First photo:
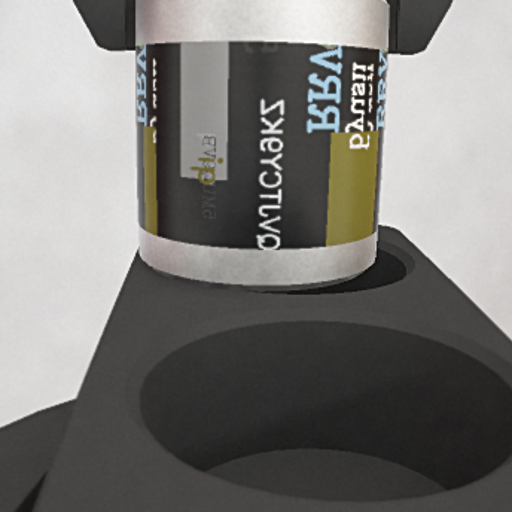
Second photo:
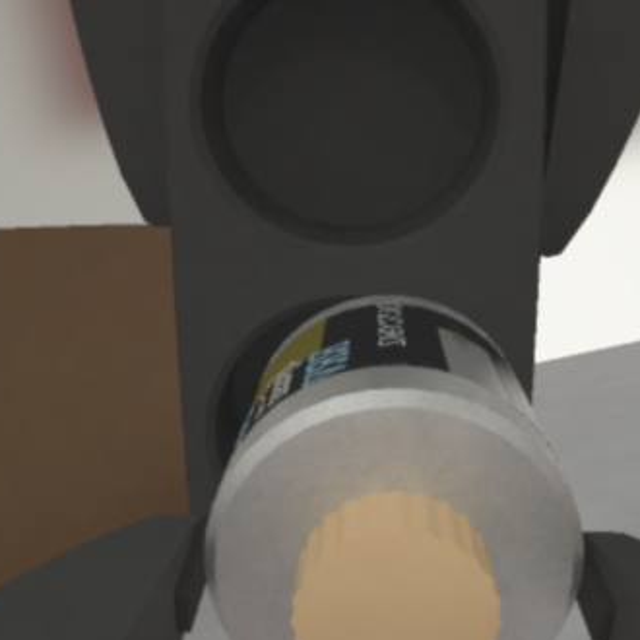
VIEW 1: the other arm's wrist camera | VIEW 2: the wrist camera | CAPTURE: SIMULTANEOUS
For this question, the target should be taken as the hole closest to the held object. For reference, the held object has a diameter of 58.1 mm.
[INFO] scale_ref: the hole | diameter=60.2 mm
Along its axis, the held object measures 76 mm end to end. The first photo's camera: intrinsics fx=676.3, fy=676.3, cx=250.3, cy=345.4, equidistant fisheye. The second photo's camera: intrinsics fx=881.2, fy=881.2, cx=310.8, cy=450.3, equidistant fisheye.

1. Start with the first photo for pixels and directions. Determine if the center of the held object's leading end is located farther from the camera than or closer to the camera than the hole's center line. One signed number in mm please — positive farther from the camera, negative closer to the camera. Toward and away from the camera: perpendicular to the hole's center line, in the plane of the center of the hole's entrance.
-4.2
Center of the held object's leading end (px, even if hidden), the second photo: (388, 425)
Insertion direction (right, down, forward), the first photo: [-0.01, 0.92, 0.39]
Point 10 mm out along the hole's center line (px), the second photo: (350, 458)
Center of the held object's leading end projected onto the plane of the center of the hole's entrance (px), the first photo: (257, 257)
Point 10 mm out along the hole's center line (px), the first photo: (289, 215)
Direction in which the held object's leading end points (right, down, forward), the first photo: [-0.02, 0.92, 0.40]
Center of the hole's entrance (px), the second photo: (350, 440)
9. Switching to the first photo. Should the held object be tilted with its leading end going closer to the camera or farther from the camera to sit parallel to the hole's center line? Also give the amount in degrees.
0 deg
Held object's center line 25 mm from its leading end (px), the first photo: (259, 156)
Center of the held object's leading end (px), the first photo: (257, 256)
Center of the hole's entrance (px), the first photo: (288, 253)
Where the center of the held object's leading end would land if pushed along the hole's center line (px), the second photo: (388, 425)
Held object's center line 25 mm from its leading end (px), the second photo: (390, 472)
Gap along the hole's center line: 0.3 mm
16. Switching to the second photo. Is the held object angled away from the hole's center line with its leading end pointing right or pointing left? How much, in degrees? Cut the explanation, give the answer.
0 deg
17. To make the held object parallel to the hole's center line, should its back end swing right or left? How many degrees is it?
0 deg
